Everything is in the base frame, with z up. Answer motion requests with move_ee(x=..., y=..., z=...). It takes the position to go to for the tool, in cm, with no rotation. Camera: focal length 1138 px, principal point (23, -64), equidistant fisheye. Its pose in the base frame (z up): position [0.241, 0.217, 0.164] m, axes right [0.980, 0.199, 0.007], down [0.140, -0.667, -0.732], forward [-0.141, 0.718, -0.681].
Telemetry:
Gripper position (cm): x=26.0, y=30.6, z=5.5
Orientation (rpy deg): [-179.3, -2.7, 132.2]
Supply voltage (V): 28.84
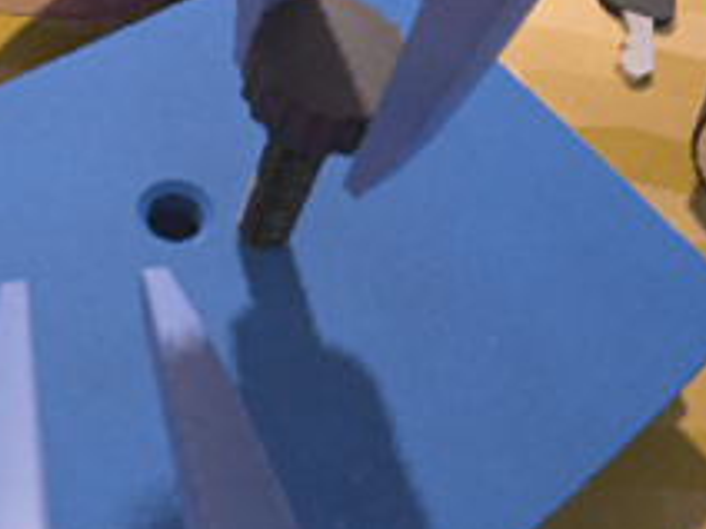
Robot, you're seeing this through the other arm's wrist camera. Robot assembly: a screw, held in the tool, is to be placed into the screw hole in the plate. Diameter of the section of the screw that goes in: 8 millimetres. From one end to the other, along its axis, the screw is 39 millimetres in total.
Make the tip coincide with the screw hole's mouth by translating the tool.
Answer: move_ee(x=24.7, y=30.8, z=5.3)
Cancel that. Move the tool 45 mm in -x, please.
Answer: move_ee(x=21.5, y=30.6, z=5.5)
